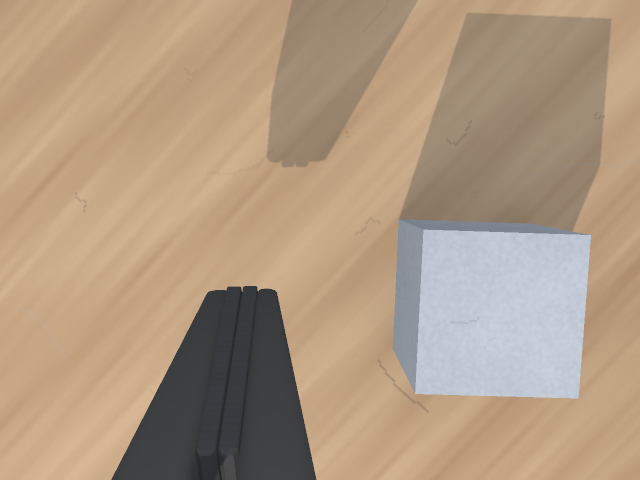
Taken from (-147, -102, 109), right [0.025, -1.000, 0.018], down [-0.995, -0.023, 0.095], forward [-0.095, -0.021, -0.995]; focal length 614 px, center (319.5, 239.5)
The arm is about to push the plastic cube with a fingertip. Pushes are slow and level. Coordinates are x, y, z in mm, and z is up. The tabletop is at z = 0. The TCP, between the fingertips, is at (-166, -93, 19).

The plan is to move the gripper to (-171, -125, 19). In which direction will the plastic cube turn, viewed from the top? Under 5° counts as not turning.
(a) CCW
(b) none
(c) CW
a

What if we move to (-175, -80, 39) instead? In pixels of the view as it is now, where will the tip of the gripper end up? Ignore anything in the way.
(110, 413)

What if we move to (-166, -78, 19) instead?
(141, 305)

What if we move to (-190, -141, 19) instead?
(556, 465)
